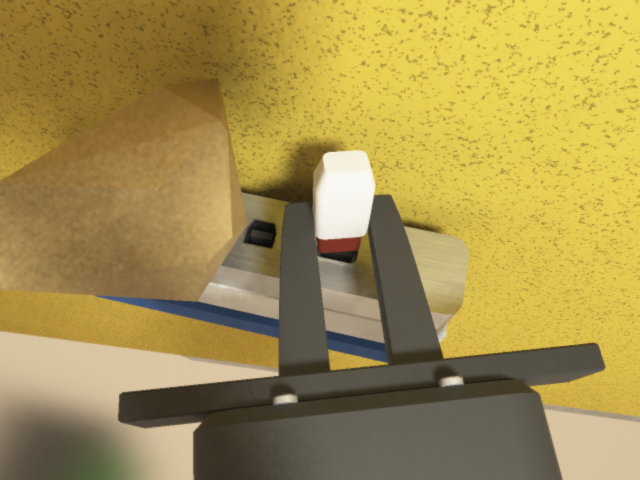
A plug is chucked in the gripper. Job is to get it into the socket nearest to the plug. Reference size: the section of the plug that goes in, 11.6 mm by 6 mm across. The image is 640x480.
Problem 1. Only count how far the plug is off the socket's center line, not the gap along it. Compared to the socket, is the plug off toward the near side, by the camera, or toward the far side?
Toward the near side, 2 mm.
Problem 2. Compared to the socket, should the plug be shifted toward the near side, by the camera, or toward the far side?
Toward the far side, 2 mm.
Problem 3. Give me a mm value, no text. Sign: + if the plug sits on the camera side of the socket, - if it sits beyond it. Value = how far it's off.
2
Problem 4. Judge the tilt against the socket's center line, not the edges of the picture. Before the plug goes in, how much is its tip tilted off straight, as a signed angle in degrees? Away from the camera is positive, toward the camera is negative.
-11°
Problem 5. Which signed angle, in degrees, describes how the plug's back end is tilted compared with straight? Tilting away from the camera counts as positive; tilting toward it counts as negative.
+11°
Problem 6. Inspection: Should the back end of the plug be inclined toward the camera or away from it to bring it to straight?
The back end should be inclined 11° toward the camera.
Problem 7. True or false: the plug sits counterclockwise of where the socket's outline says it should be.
True.
